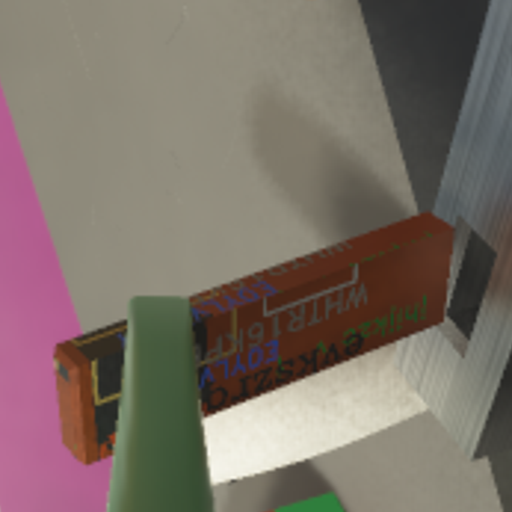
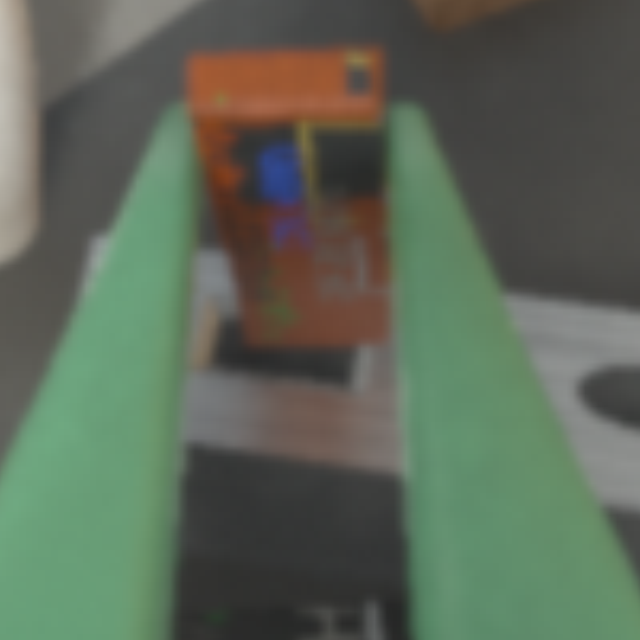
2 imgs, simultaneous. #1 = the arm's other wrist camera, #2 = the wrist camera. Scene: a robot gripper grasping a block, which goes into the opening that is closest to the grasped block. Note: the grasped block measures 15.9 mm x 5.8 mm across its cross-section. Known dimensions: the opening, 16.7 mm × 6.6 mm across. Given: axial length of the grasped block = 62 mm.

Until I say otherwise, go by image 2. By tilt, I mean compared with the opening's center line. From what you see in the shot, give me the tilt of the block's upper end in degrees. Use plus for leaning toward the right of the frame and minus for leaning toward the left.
-3°

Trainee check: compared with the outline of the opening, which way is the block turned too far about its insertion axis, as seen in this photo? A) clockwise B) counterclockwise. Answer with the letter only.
B

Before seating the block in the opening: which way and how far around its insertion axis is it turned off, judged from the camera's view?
counterclockwise 10°

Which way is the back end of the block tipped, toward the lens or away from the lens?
Toward the lens

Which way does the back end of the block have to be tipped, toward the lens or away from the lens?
Away from the lens

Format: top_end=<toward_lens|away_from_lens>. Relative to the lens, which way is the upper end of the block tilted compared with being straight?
top_end=toward_lens

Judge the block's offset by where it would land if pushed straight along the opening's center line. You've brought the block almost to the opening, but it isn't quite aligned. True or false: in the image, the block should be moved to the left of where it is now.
True
